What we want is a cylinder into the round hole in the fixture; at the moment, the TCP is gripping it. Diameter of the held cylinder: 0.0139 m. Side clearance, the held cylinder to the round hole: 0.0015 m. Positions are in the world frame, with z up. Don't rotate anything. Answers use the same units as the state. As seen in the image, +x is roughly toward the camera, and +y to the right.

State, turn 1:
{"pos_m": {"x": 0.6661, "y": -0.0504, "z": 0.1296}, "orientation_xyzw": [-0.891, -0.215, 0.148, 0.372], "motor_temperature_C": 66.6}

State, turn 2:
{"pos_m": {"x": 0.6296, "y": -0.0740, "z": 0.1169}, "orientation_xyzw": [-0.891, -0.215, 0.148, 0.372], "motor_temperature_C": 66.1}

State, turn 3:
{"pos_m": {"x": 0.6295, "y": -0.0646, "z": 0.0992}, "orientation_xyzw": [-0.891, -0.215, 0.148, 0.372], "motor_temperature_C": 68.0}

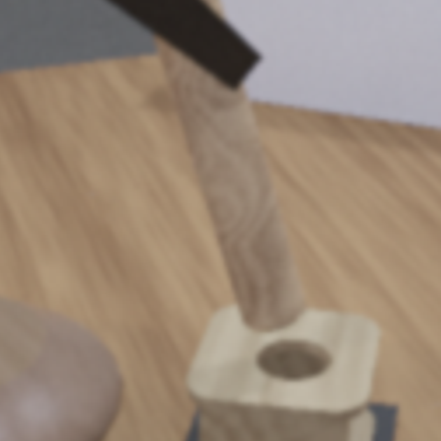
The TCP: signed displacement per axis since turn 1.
{"x": -0.0366, "y": -0.0142, "z": -0.0304}

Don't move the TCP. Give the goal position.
{"x": 0.6295, "y": -0.0646, "z": 0.0992}
